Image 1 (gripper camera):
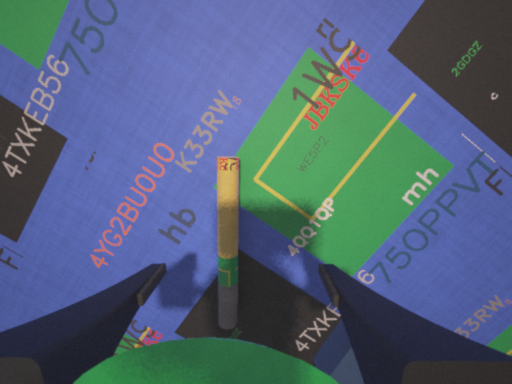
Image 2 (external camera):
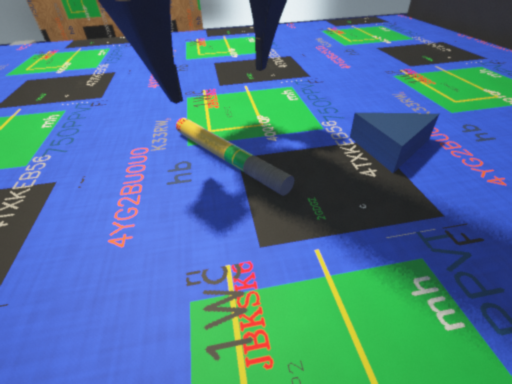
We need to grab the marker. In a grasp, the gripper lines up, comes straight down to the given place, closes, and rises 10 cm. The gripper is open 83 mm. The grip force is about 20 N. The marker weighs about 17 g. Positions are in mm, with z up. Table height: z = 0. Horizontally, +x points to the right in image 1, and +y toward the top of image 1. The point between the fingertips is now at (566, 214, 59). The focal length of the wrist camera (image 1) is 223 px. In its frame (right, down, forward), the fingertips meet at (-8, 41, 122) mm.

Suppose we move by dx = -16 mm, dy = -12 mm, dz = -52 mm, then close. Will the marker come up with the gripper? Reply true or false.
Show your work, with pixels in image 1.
Open fingertips: (174, 244) and (280, 244)
Their height above the table: 8 mm
Way in: clear.
The fingers overlap it by 8 mm from their tips.
Width at the pads: 15 mm
Once gripped, the pads press on it about 5° from head-on.
Weight: about 17 g
Center of mass: (228, 247), 2 mm horizontally from the middle of where it's gripped
The pads can hold that.
Answer: true

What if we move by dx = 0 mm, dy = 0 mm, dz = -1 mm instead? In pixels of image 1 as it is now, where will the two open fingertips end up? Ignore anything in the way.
(167, 266) and (317, 266)
